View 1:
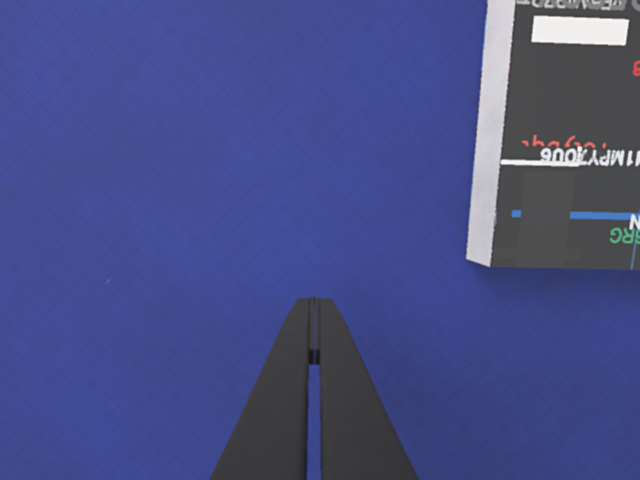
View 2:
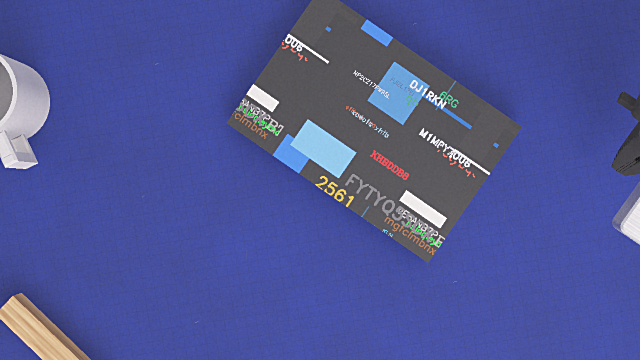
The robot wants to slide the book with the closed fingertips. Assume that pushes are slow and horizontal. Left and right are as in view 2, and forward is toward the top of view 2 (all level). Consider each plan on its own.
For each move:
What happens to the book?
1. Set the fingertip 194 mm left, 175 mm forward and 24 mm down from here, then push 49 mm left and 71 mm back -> It slides, and turns counterclockwise by about 15° (seen from above).
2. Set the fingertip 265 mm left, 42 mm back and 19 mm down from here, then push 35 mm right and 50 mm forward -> It slides along with almost no turn.
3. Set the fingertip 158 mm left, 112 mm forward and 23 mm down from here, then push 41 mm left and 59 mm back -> It slides along with almost no turn.
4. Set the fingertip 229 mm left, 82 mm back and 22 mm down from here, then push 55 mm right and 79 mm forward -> It slides, and turns counterclockwise by about 20° (seen from above).
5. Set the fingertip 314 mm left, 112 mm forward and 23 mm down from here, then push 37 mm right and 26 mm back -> It slides along with almost no turn.
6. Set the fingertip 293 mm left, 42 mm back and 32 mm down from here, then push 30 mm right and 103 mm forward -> It slides, and turns clockwise by about 30° (seen from above).
